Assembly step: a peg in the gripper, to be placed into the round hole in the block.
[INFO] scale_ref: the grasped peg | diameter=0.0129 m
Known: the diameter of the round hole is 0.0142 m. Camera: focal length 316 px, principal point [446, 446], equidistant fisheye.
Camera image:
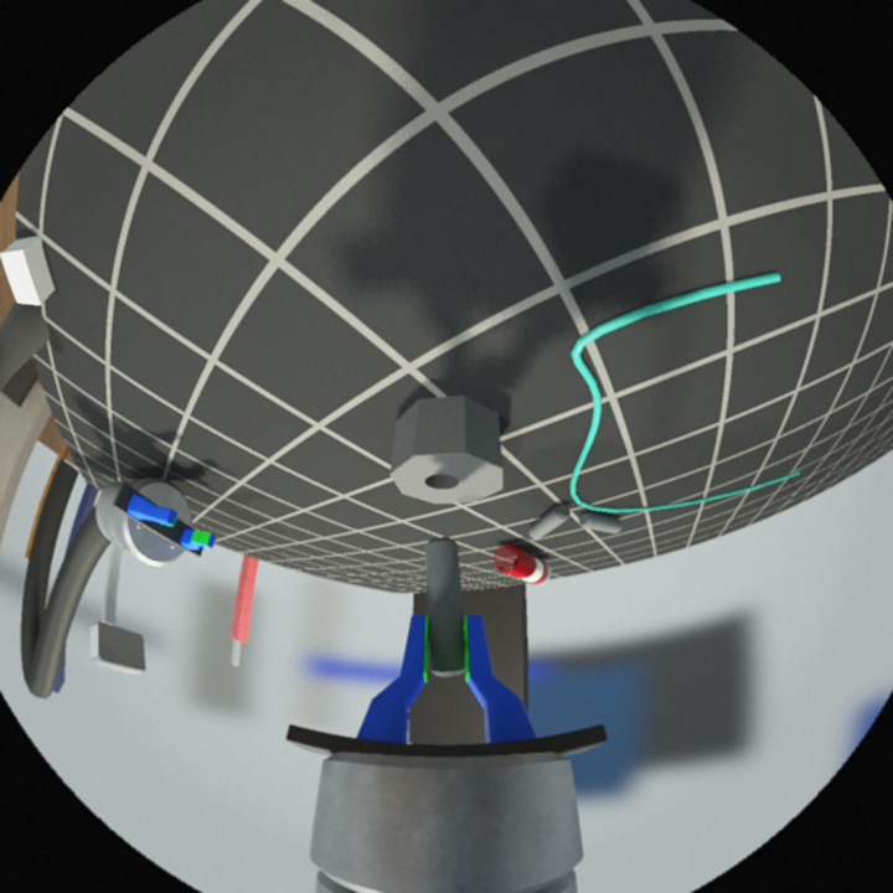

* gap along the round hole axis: 23.1 mm
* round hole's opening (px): [441, 482]
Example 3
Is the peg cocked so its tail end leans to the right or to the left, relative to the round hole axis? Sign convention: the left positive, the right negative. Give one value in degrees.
-4
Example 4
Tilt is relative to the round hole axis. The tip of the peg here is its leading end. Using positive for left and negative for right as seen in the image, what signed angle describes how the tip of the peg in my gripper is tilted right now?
4°
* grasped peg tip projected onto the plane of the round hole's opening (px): [442, 487]
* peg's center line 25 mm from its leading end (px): [444, 603]
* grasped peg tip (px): [441, 540]
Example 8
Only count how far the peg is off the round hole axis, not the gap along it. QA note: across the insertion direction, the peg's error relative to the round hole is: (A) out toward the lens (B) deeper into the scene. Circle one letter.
B
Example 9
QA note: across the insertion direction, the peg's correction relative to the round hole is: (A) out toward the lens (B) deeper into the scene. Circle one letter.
A
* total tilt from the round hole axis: 4 degrees
